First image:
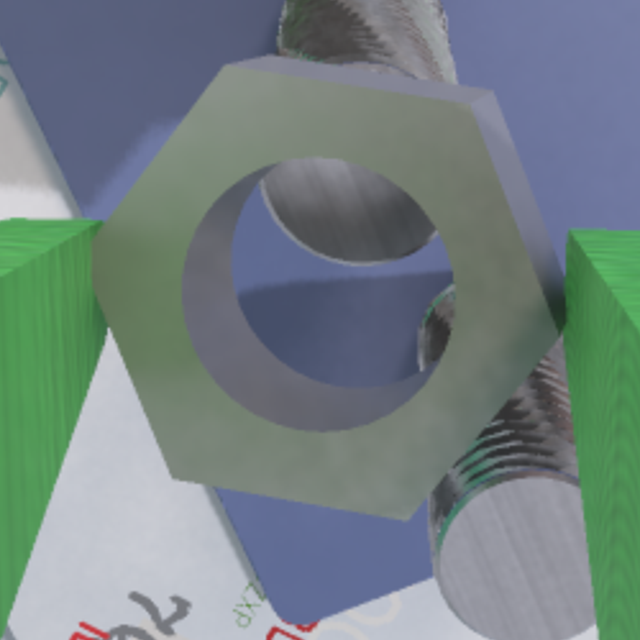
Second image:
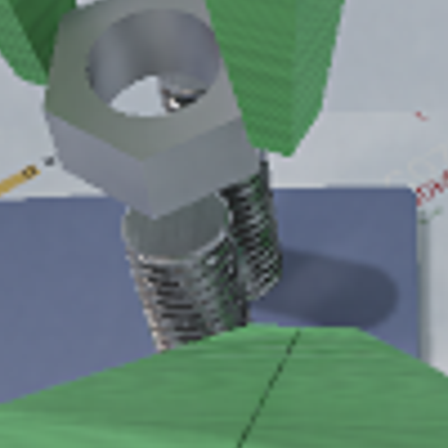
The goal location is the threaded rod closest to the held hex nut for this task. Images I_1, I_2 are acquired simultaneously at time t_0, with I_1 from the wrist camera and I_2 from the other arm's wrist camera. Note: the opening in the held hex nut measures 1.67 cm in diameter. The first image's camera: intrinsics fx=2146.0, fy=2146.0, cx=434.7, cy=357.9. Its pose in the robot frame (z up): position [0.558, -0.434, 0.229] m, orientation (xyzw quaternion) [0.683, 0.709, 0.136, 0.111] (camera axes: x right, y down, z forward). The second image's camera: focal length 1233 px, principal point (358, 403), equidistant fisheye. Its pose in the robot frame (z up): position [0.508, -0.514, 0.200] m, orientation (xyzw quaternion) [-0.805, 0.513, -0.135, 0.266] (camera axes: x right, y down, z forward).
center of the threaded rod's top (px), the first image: (362, 167)
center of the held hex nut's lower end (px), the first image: (354, 264)
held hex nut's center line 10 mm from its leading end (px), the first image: (327, 287)
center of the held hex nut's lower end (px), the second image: (166, 124)
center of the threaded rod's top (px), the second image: (174, 218)
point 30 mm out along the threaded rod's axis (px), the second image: (134, 52)
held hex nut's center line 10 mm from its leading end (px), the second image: (157, 78)
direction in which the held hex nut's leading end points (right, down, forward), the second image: [-0.02, 0.38, 0.93]
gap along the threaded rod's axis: 16.1 mm
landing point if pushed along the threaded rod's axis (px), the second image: (185, 208)
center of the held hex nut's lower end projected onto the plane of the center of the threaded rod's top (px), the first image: (355, 197)
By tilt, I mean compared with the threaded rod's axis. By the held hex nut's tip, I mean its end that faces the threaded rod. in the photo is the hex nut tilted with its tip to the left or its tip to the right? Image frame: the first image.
right
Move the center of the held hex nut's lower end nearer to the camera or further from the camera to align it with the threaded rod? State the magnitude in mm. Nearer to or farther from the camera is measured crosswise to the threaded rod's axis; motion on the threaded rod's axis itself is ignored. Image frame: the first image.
2.3 mm nearer
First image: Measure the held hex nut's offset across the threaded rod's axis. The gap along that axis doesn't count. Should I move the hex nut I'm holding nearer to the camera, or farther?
I should move it nearer.
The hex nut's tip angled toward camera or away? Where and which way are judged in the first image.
away
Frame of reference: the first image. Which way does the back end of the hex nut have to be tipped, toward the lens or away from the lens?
Away from the lens
